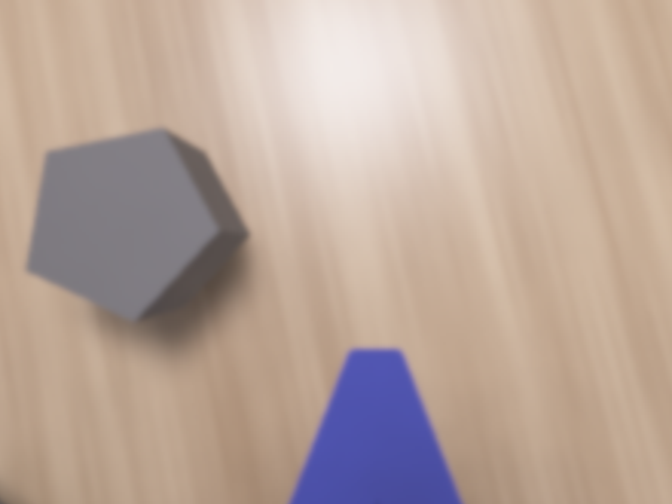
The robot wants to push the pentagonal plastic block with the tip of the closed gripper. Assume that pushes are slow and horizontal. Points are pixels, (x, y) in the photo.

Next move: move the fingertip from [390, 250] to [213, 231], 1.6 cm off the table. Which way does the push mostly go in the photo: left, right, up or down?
left

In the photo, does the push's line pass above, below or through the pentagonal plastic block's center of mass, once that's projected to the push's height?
Through it

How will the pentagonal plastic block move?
It slides along with almost no turn.
